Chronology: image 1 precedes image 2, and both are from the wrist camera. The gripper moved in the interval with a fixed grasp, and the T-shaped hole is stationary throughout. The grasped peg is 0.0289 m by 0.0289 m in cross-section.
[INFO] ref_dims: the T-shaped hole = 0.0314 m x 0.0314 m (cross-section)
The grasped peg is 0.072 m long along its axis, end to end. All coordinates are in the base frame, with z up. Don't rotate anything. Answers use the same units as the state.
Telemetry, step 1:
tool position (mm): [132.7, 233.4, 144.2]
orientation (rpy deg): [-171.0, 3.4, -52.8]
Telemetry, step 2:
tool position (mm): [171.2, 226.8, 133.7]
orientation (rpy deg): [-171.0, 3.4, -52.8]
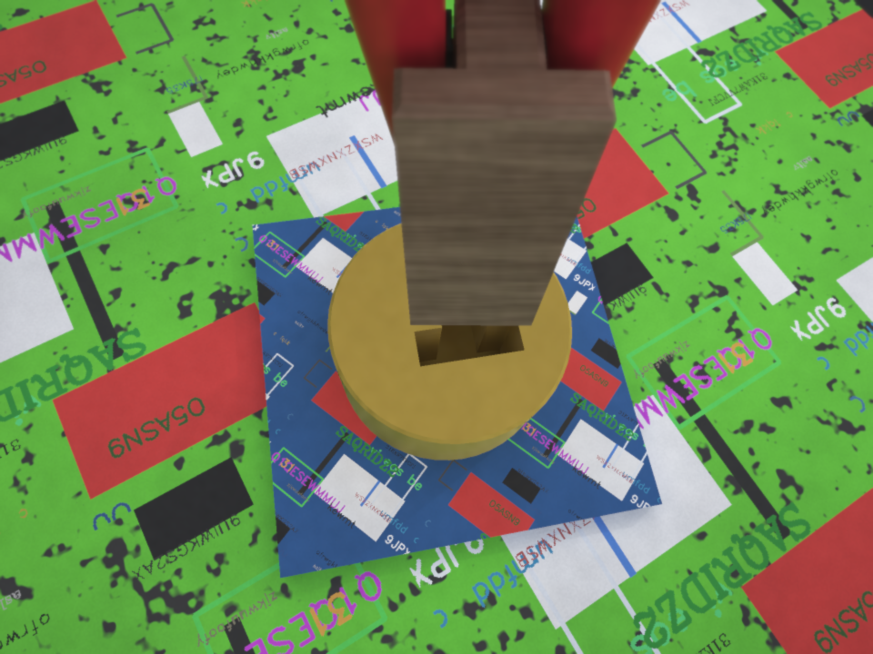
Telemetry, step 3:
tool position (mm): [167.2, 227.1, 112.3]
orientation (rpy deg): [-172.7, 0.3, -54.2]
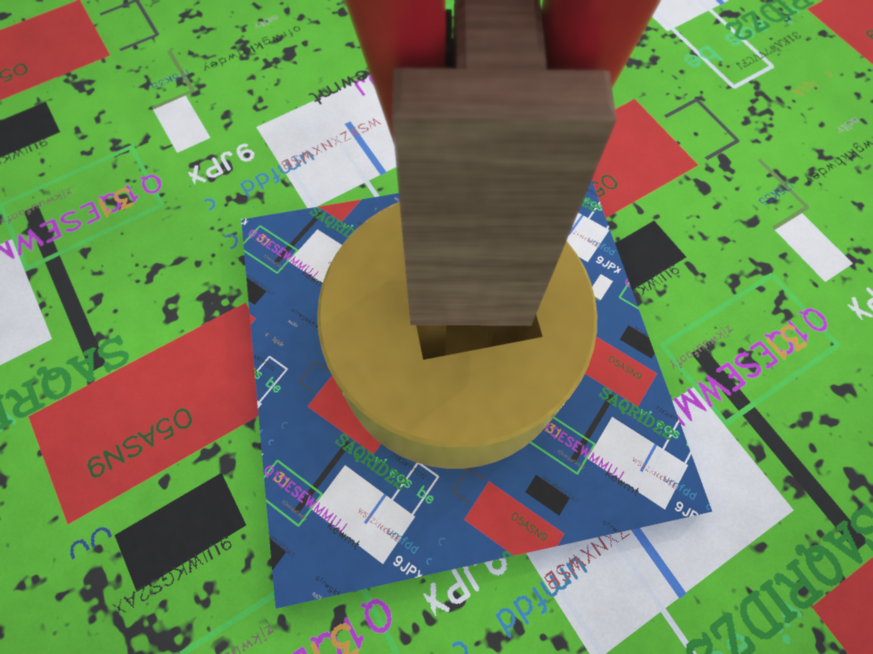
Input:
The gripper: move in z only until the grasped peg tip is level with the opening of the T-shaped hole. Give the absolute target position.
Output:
[167.2, 227.1, 102.6]
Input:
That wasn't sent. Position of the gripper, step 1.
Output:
[132.7, 233.4, 144.2]
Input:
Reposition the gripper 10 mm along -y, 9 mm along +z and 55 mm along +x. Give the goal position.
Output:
[222.2, 217.1, 121.3]
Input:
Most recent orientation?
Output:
[-172.7, 0.3, -54.2]
